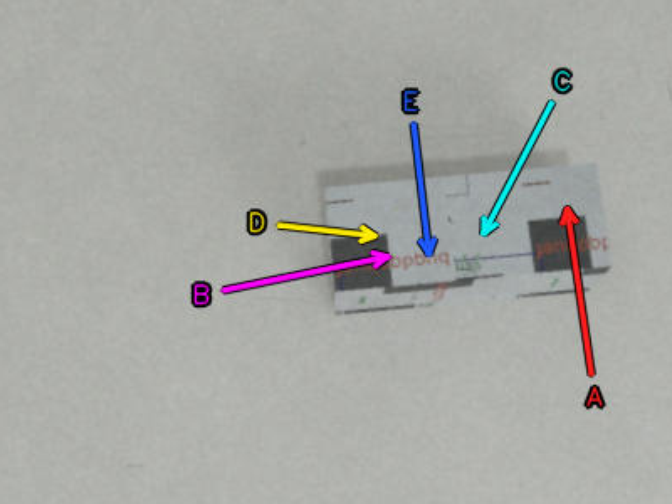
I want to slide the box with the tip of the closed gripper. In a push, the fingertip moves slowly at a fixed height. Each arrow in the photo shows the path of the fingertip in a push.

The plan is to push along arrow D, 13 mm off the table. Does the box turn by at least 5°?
No.
